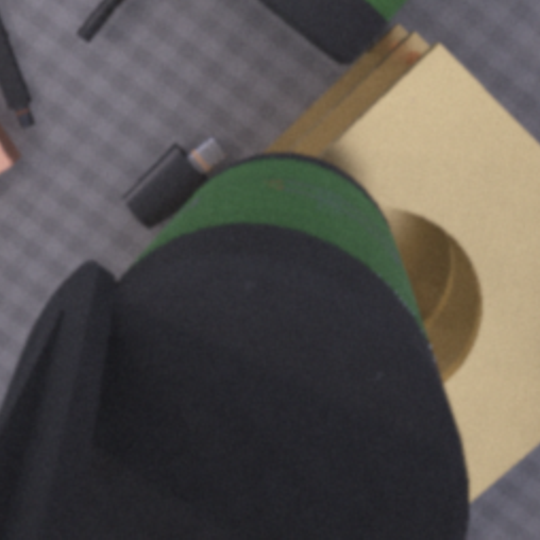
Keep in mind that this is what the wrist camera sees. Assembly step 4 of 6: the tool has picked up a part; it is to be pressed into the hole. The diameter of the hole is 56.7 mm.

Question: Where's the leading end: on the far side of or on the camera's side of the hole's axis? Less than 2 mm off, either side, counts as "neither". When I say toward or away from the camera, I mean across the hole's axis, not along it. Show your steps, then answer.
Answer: Leading end at [284, 261], hole at [374, 309]
Gap along the axis ≈ 14.5 mm
Pushed straight in, it lands at [279, 235]
Its miss has a component of 97.4 px towards the camera
Scale that way ≈ 3.61 px/mm
Offset = 97.4 / 3.61 = 27.0 mm
=> camera's side
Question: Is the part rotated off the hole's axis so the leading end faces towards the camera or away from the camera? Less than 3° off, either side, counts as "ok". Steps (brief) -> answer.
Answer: Leading end at [284, 261]
50 mm back along its center line: [264, 356]
If it were straight, that would be at [309, 402]
The difference has a component of 51.2 px towards the camera
At about 5.63 px/mm, that's 51.2 / 5.63 = 9.1 mm
Its tail end leans asin(9.1 / 50) = 10° that way, so its leading end points away from the camera
=> away
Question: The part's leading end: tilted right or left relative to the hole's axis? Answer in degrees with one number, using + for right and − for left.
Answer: 6
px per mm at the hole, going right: 3.8
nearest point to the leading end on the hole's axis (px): [387, 341]
